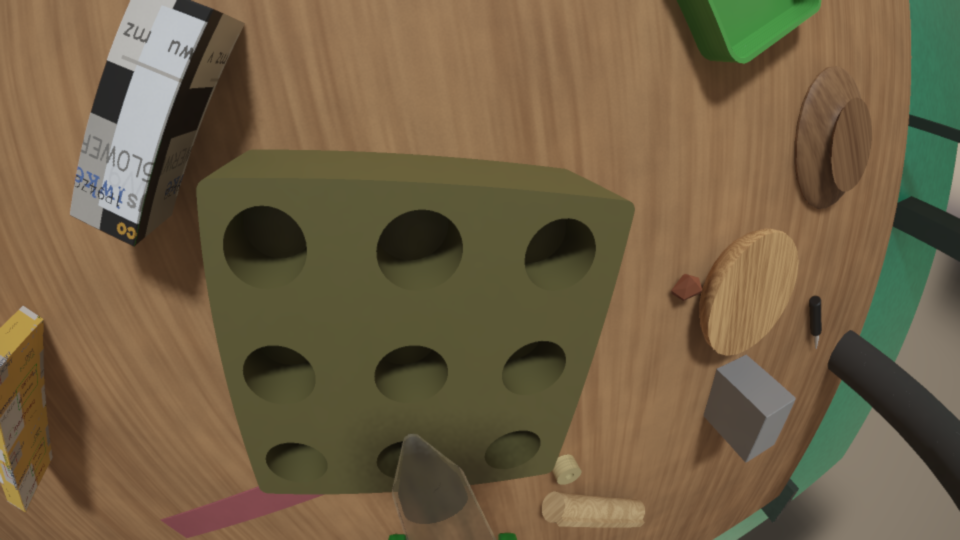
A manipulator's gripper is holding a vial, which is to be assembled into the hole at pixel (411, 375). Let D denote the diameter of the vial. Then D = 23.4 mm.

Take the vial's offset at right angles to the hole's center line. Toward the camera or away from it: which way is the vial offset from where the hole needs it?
Away

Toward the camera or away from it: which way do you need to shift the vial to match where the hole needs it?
Toward

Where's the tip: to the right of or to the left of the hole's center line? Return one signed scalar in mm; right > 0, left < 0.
-4.0

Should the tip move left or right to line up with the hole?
right

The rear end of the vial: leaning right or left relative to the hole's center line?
right

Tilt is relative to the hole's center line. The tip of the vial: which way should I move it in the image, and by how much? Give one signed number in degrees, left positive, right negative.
-6.6°

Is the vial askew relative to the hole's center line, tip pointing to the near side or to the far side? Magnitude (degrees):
0.3° to the near side
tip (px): (411, 439)
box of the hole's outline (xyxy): [374, 345, 448, 403]
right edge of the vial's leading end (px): (419, 437)
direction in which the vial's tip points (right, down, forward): [-0.37, -0.41, 0.83]
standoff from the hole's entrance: 11.2 mm
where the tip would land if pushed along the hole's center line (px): (407, 417)
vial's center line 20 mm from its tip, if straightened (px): (420, 485)
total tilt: 6.6°
